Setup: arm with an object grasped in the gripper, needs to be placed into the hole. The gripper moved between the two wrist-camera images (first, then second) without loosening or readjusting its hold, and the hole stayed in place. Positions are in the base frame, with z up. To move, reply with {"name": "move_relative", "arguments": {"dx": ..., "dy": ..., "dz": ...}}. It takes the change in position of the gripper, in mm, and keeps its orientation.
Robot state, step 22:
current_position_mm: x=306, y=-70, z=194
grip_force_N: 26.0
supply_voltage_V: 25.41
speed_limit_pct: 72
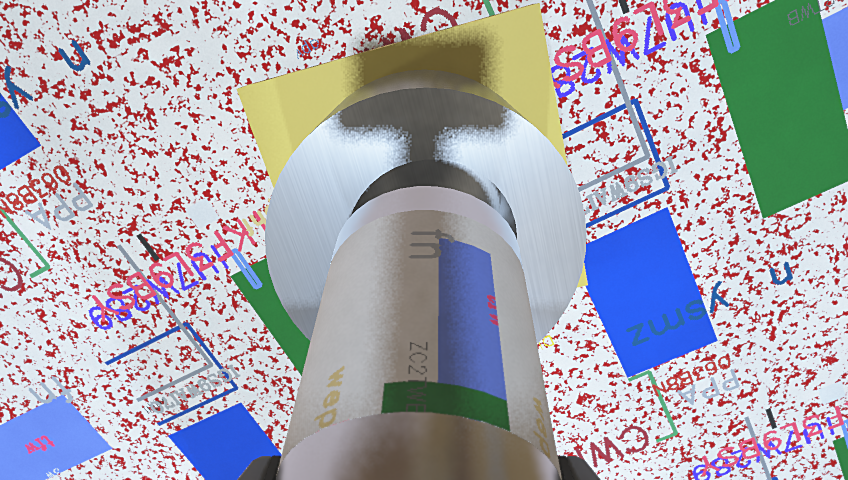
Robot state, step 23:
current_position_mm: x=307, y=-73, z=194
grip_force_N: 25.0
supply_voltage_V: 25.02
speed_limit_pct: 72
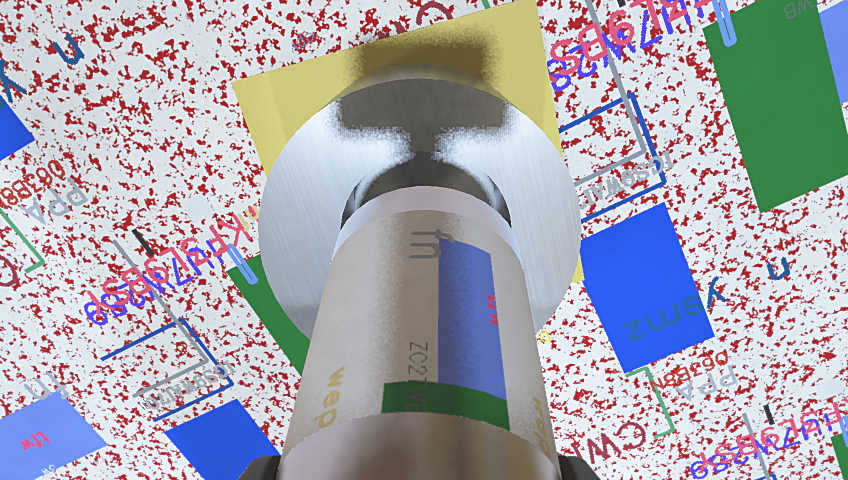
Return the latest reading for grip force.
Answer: 25.0 N
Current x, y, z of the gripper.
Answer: x=307, y=-73, z=194
